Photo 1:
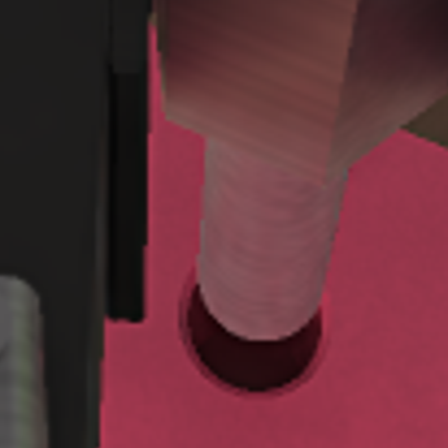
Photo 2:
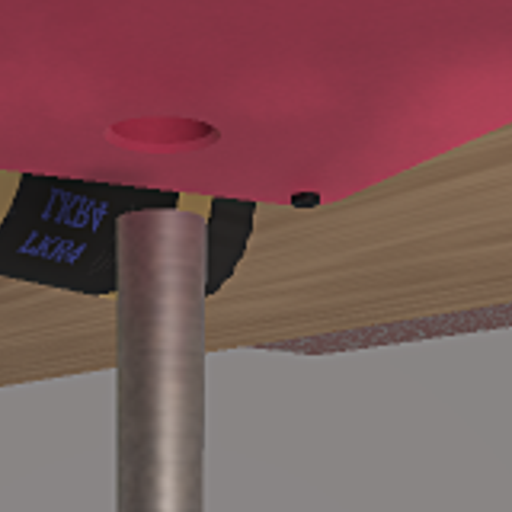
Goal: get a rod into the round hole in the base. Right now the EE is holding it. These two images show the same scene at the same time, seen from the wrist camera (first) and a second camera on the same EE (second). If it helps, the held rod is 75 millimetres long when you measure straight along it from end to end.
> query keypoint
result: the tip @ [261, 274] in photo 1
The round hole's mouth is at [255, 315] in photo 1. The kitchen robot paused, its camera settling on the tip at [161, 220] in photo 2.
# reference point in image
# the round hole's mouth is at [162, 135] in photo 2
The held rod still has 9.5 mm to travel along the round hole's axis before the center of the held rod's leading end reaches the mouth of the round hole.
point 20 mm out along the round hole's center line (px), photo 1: [267, 231]
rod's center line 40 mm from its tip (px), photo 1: [289, 63]
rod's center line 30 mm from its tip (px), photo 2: [160, 474]
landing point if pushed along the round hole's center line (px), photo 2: [161, 136]
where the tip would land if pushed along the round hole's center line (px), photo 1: [255, 312]
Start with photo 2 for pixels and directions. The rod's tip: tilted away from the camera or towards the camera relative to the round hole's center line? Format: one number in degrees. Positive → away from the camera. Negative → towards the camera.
0
